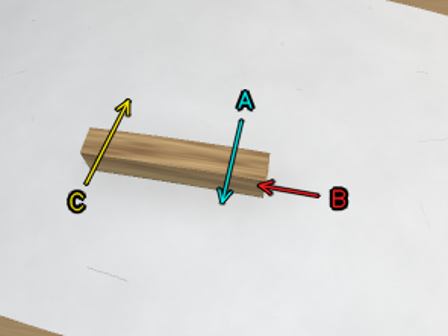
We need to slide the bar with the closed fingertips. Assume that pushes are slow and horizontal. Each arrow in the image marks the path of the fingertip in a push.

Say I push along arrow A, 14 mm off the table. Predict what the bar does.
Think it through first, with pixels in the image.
The push goes from (241, 120) to (222, 202).
In the image, it goes mostly down.
The center of mass is at (174, 161).
The push's line passes right of the center of mass.
Pushing down, right of the center of mass, turns it clockwise.
Answer: It slides, and turns clockwise by about 35° (seen from above).
